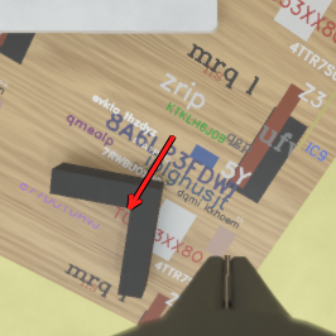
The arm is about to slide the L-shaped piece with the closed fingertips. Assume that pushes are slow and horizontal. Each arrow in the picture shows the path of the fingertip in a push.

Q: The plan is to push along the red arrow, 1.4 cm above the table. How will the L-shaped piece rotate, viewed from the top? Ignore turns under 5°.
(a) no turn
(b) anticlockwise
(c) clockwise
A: a
